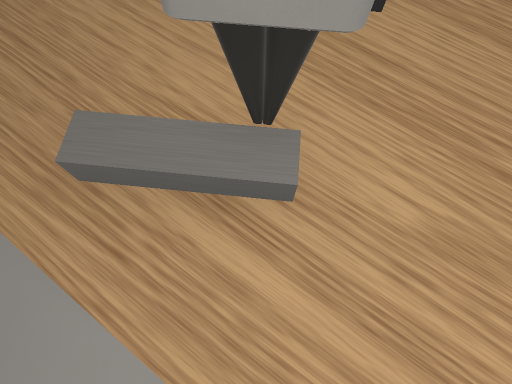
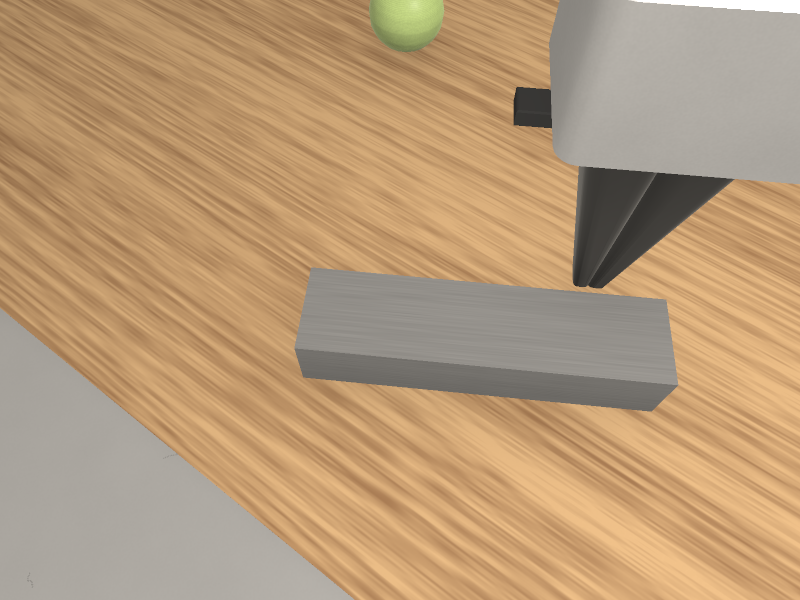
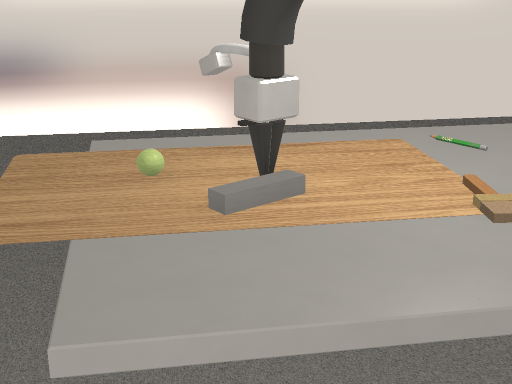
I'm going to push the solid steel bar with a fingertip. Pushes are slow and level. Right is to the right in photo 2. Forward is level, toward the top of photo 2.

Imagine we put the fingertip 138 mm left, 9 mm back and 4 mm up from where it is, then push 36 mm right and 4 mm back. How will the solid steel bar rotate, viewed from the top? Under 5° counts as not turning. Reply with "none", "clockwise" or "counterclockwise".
none
